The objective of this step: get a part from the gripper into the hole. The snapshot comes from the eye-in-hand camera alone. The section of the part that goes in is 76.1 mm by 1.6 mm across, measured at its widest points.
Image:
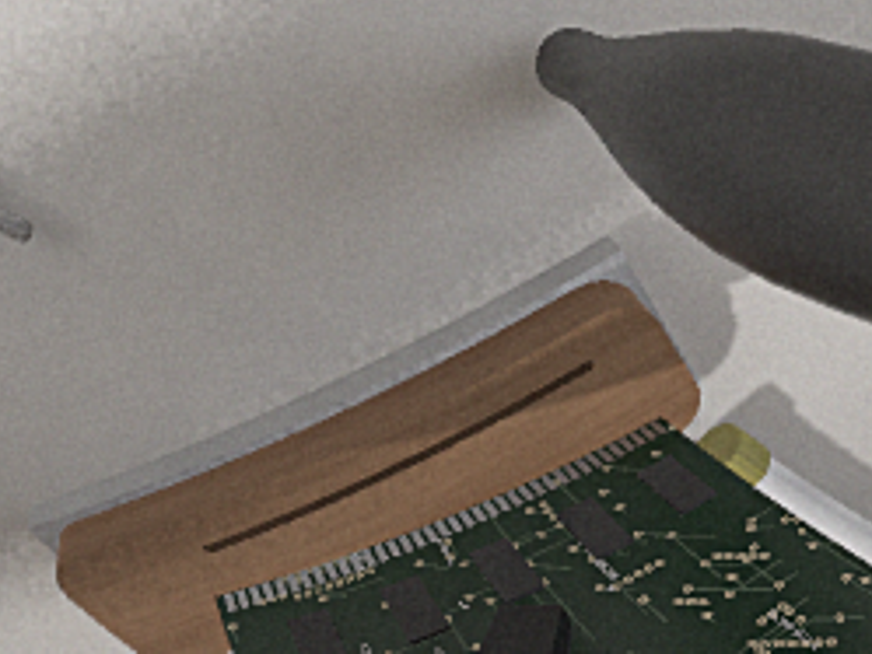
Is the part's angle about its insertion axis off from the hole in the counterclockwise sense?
No.
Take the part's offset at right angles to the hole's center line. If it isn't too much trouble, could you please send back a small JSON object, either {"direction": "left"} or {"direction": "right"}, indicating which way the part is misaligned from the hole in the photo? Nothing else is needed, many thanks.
{"direction": "right"}
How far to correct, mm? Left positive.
6 mm
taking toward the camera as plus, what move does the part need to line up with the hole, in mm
-2 mm
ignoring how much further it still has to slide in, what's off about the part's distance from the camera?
it's too close
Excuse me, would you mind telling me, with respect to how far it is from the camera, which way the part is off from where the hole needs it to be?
Too near the camera
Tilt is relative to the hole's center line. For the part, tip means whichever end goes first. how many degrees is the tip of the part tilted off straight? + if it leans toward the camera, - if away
-3°
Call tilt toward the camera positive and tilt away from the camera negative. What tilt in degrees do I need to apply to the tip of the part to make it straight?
+3°
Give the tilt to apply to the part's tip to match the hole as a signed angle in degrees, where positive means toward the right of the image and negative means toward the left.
+9°
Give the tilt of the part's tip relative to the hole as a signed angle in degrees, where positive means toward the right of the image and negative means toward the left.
-9°
